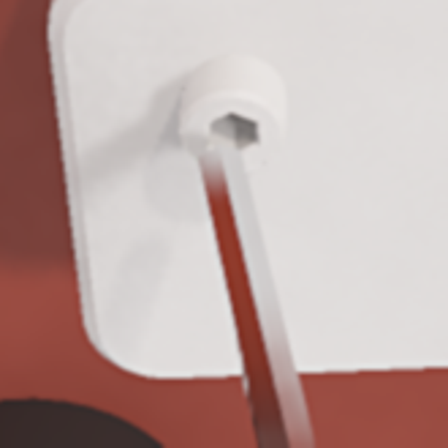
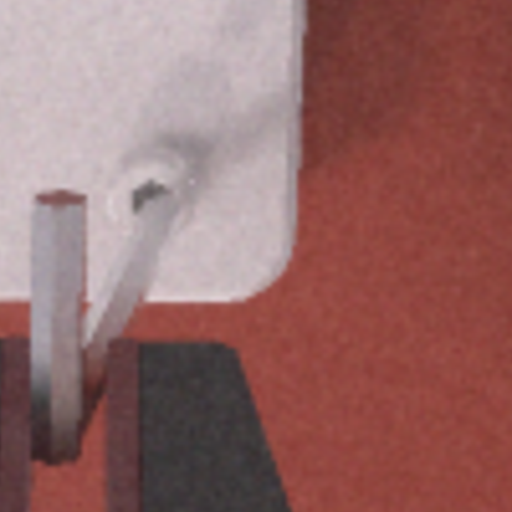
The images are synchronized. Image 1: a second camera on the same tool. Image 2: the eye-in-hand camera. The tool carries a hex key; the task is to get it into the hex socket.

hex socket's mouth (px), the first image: (232, 135)
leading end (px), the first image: (219, 161)
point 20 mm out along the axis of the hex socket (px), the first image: (224, 359)
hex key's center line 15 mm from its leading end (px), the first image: (257, 325)
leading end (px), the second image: (164, 211)
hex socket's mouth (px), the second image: (152, 201)
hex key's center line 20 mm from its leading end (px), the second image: (122, 295)
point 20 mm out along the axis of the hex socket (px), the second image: (161, 286)
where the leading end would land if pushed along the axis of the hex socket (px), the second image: (162, 201)
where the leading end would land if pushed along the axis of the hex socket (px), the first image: (220, 136)

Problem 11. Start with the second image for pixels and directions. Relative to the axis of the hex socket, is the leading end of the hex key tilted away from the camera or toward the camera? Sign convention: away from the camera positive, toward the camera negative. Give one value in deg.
1.7

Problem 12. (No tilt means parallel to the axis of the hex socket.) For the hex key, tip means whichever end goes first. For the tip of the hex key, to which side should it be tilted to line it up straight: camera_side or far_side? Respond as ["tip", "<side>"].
["tip", "camera_side"]

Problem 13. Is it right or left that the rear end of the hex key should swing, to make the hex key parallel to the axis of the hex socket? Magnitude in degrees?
10.7 deg right

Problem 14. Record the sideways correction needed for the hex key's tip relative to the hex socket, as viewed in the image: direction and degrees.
Left, 10.7°
